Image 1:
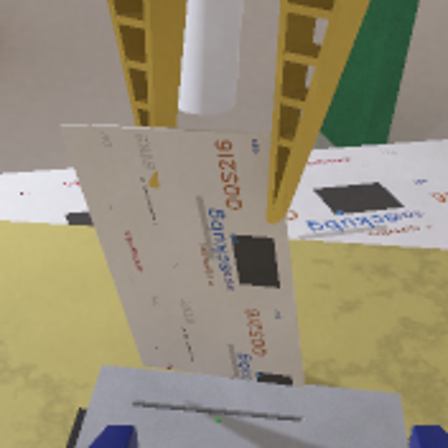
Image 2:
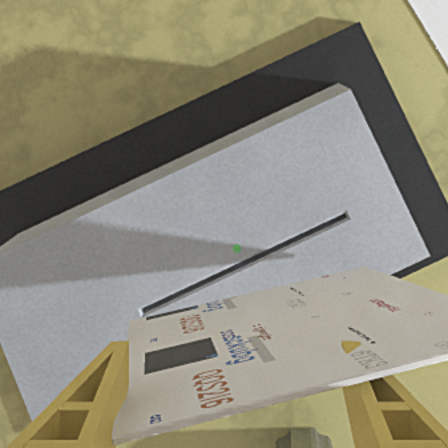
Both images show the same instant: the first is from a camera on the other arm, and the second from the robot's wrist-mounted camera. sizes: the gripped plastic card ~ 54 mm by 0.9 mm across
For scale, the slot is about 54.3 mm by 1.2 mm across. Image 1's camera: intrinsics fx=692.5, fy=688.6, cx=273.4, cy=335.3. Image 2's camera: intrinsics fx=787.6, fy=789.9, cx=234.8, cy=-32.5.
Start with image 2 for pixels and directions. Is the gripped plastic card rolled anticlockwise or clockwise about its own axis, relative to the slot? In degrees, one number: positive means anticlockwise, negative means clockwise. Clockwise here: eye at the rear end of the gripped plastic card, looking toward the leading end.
-14
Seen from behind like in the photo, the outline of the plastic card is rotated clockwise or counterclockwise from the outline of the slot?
clockwise
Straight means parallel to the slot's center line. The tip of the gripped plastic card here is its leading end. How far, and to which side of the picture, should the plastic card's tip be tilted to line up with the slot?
7° to the right
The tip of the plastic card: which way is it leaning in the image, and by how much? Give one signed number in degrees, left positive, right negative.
7°
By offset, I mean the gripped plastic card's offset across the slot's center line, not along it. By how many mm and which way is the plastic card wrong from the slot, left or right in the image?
2.2 mm right
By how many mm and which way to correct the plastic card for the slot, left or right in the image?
2.2 mm left
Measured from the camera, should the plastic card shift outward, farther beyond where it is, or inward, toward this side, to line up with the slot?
Inward
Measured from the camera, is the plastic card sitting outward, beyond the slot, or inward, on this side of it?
Outward
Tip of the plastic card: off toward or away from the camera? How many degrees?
Away, 11°
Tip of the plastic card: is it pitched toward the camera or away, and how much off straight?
Away, 11°
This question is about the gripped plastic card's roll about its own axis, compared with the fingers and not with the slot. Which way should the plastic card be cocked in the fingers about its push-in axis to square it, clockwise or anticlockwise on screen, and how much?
clockwise, 11°
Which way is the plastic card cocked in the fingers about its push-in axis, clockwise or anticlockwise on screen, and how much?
anticlockwise, 11°
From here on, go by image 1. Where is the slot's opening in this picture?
(218, 411)
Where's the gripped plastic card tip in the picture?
(221, 375)
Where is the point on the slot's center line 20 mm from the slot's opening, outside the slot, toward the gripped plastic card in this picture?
(222, 366)
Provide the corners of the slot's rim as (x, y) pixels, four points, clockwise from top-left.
(138, 402), (298, 417), (298, 420), (137, 405)
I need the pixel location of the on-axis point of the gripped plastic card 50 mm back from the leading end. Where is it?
(192, 251)
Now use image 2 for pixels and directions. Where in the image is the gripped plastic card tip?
(250, 295)
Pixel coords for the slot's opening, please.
(244, 263)
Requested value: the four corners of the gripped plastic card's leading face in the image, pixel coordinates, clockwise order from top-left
(136, 319), (358, 267), (359, 271), (136, 323)
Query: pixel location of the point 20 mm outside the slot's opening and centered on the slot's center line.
(240, 289)
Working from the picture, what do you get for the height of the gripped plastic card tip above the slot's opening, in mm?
12.1 mm
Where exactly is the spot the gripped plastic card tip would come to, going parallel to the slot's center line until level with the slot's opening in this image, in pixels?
(251, 279)
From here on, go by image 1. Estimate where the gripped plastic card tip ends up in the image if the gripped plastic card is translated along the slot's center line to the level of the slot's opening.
(219, 402)
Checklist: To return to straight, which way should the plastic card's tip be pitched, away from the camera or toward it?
The tip should be pitched 5° toward the camera.
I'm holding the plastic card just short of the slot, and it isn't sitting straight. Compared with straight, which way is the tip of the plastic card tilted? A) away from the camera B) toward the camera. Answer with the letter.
A
